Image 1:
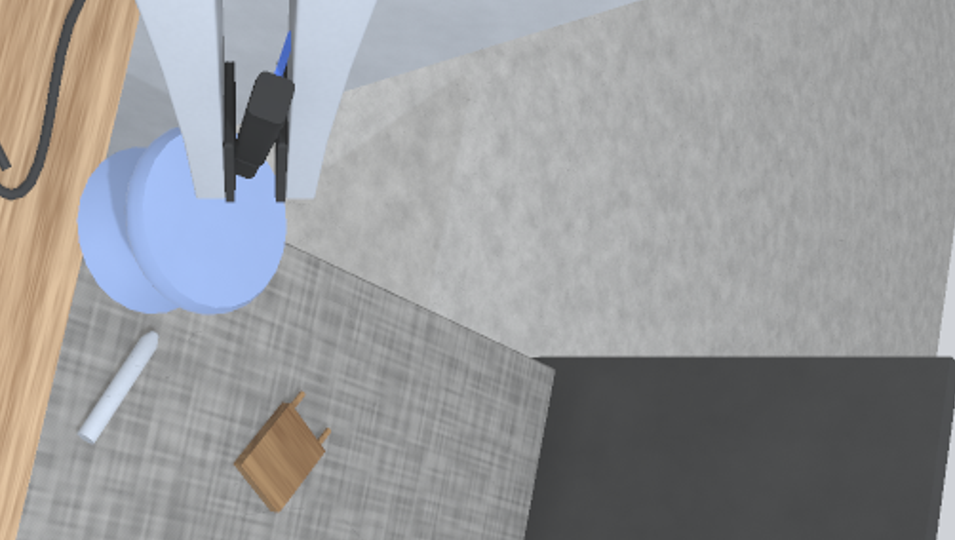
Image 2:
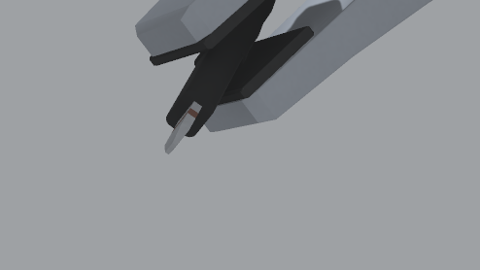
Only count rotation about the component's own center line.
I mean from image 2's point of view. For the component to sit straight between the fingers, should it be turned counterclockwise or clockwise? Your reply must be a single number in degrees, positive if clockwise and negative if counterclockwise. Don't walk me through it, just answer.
19
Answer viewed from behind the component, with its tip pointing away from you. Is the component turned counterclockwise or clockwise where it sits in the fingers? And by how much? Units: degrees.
clockwise, 19 degrees
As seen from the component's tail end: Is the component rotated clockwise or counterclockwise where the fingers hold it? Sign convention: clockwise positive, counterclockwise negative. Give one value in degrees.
19
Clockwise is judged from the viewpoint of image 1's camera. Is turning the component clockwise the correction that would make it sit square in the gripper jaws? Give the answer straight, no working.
no
